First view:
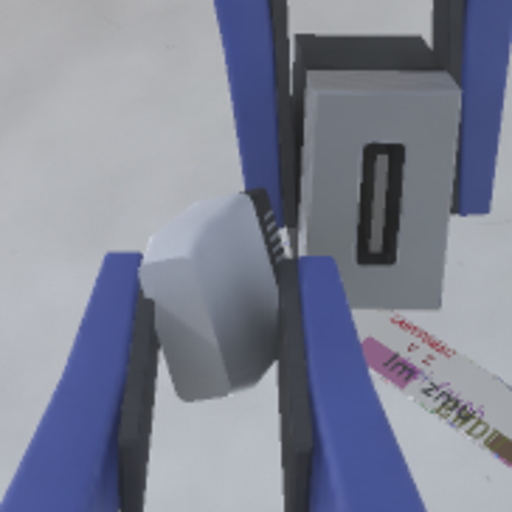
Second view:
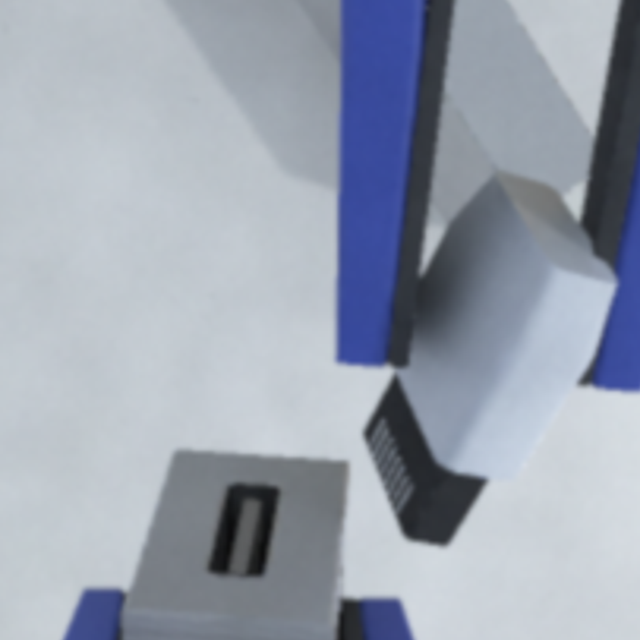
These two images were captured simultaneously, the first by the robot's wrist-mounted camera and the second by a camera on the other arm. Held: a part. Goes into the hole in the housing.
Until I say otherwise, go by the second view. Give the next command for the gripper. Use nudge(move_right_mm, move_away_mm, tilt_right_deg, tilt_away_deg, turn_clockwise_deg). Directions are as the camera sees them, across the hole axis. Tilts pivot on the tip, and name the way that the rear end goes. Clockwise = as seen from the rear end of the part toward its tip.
nudge(-14.9, -4.9, -21, 4, 19)
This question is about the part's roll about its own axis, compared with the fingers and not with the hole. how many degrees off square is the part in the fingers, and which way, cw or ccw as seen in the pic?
19° ccw
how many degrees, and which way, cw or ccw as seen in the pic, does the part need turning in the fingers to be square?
19° cw
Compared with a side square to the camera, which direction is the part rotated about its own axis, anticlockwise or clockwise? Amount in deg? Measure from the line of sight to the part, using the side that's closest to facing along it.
33 degrees anticlockwise
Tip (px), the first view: (265, 250)
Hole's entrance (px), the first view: (380, 205)
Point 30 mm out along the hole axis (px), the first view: (418, 302)
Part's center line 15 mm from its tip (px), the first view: (227, 288)
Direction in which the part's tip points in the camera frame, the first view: [0.34, -0.33, 0.88]
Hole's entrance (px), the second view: (245, 528)
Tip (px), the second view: (403, 488)
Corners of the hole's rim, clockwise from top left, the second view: (228, 482), (281, 486), (264, 578), (205, 574)
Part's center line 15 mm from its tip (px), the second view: (475, 362)
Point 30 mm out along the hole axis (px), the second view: (251, 220)
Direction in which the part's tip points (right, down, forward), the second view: [-0.36, 0.70, 0.61]
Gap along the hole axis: 0.24 cm
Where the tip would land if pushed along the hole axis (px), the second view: (401, 509)
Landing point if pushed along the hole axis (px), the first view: (264, 244)
